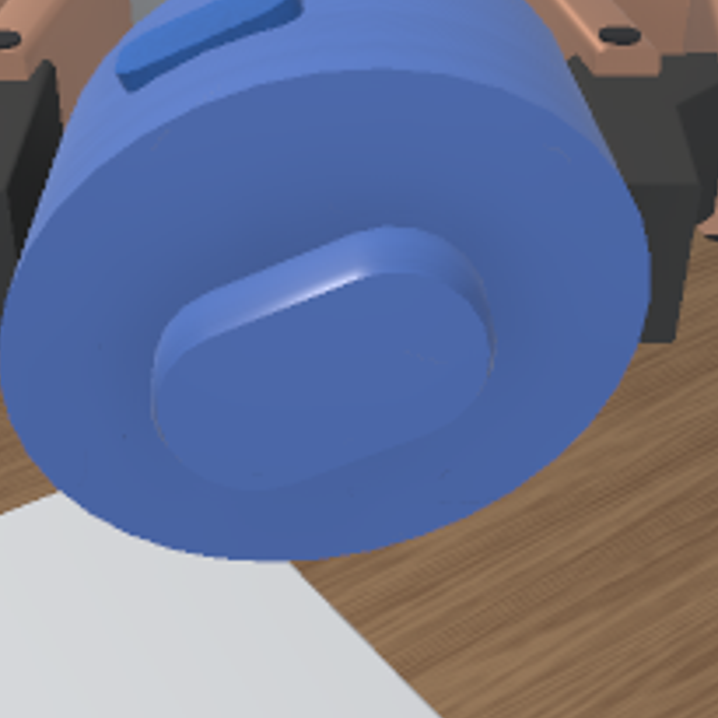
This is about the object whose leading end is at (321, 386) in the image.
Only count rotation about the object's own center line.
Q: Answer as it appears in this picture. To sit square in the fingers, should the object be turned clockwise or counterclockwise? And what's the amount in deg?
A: clockwise, 24°
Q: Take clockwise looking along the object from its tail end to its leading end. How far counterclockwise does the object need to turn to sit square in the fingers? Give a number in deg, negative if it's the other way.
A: 24
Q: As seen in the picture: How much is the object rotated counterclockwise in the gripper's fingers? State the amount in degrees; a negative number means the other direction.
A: 24
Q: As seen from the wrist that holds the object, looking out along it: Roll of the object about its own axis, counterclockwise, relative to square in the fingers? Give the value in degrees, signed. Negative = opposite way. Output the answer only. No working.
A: -24
